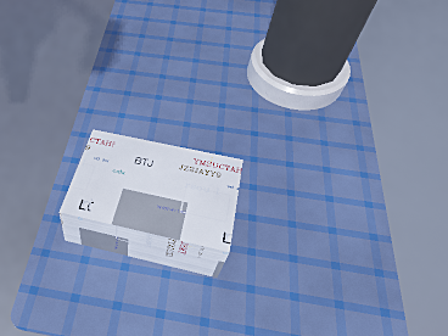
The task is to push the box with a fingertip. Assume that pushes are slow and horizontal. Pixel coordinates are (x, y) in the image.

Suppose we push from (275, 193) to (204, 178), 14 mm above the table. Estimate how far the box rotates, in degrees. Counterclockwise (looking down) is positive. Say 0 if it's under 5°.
17
